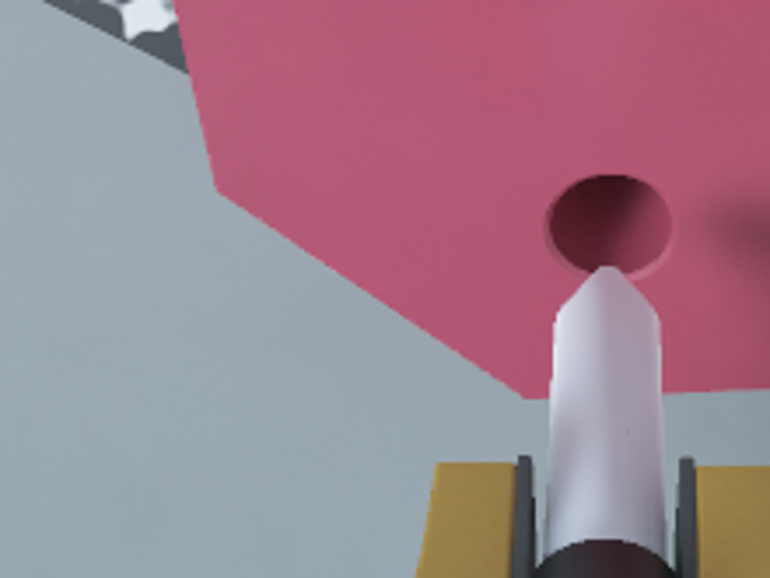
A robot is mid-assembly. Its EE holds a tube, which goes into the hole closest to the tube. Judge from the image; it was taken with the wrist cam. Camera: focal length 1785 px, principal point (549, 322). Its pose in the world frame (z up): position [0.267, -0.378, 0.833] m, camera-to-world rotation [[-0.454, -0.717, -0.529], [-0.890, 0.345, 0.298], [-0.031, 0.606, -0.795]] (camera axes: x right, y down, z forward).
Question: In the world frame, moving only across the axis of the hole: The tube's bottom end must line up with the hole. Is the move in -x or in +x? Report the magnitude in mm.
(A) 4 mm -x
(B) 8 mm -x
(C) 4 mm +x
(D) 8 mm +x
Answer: A
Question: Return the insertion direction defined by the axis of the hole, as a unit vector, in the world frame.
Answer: [0.00, 0.00, -1.00]
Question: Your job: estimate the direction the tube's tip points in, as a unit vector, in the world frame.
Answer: [-0.02, 0.01, -1.00]
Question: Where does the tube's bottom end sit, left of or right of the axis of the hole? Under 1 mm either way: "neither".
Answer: neither
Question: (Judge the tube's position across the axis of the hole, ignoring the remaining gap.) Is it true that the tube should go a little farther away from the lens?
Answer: Yes
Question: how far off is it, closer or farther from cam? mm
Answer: closer, 4 mm
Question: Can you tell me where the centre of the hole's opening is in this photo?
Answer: (610, 229)
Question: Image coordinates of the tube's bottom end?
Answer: (607, 275)
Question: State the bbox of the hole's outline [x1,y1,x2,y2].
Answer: [549, 178, 672, 279]
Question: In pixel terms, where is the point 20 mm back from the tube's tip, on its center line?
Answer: (606, 426)
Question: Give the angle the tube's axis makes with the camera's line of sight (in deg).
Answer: 35
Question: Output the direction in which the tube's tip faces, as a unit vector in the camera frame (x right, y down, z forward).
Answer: [0.03, -0.59, 0.81]
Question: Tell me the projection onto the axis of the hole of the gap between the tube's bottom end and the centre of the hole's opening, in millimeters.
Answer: 13
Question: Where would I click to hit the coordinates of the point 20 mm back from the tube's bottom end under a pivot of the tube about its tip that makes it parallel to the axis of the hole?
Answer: (606, 431)
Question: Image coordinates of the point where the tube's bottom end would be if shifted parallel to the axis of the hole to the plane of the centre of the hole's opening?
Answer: (608, 193)
